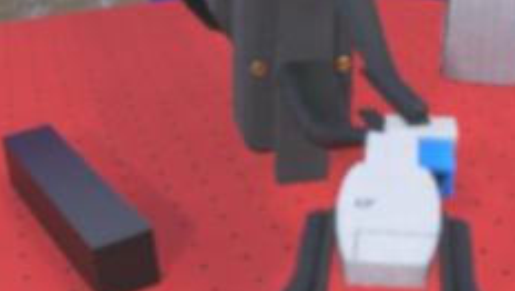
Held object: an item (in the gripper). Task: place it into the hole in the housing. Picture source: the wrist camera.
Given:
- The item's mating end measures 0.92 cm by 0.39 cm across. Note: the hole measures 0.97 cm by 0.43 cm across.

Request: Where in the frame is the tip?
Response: (392, 142)
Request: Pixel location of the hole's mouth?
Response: (423, 182)
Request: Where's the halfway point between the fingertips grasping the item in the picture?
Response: (388, 222)
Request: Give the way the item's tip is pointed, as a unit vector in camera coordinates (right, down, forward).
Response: [-0.03, -0.40, 0.92]
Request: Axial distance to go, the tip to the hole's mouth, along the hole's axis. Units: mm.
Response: 5.5 mm
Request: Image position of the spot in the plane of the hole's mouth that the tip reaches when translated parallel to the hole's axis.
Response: (391, 131)
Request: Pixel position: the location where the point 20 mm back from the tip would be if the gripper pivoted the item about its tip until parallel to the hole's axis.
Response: (393, 189)
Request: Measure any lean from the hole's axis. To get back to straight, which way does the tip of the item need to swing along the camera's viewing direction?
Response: Away from the camera
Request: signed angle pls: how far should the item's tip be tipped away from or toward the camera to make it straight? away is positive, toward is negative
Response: +3.7°
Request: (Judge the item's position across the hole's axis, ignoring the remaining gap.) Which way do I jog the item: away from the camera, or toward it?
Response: away
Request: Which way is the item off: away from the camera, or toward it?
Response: toward
